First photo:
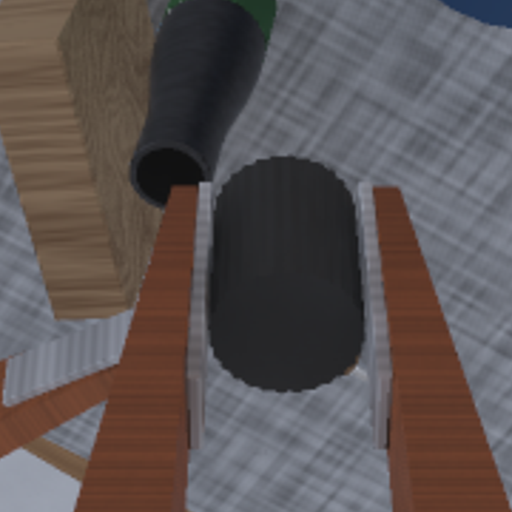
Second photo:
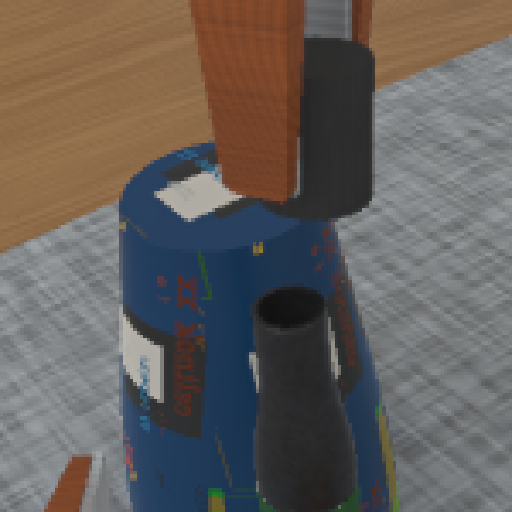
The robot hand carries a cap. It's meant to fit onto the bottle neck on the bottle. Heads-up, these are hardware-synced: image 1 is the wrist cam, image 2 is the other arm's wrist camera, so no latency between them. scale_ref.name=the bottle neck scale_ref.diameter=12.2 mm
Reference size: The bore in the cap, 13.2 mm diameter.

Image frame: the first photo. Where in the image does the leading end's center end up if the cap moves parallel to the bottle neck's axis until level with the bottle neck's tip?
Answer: [292, 172]

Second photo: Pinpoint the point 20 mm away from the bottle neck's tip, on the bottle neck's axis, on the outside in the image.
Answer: [277, 201]

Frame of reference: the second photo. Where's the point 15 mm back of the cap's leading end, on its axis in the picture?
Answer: [314, 110]

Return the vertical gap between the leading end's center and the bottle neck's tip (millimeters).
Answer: 10.0 mm

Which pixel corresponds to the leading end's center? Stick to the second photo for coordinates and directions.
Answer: [315, 194]

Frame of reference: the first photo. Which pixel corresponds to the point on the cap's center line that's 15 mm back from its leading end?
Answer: [285, 284]

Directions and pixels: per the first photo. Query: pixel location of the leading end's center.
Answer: [284, 213]

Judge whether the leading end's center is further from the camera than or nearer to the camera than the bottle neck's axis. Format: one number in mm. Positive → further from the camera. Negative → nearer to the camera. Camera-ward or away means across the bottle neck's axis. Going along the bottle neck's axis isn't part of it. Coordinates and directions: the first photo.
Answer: -5.9

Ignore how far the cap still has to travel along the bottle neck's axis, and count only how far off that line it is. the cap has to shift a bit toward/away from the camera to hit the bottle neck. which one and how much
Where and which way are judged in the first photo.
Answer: away, 5.9 mm

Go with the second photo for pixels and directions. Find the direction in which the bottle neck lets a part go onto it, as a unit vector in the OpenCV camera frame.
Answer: [0.08, 0.77, 0.64]

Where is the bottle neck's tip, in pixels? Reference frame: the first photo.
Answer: [170, 177]

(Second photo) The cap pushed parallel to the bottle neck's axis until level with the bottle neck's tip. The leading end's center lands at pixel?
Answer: [319, 243]

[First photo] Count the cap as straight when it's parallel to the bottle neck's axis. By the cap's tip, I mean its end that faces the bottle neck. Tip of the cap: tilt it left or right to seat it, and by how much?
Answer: Right by 6.7°

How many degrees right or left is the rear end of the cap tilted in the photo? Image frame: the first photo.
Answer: 6.7° right.

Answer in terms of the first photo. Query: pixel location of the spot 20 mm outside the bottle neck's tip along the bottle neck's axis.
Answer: [143, 263]

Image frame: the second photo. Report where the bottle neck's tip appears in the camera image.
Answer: [288, 307]

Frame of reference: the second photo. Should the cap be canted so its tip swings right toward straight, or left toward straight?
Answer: Right

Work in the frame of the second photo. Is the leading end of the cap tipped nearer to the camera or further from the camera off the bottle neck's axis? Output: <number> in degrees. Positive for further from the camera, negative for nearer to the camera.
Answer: -5.8
